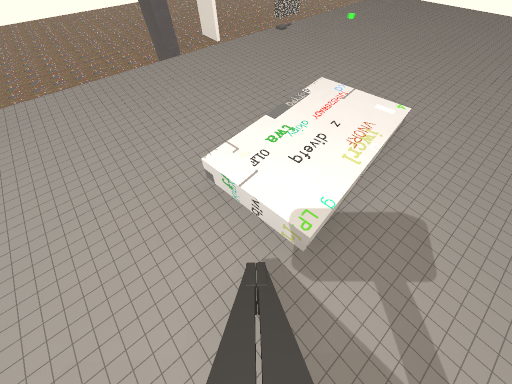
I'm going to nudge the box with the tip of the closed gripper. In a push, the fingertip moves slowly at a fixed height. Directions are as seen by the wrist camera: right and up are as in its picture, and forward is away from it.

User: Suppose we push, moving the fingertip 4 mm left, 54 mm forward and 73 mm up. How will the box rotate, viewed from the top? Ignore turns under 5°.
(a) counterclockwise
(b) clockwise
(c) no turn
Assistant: b

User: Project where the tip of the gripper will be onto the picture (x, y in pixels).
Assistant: [251, 155]

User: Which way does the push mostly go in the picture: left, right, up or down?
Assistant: up

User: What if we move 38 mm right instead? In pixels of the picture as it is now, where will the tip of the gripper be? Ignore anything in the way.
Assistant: [327, 275]
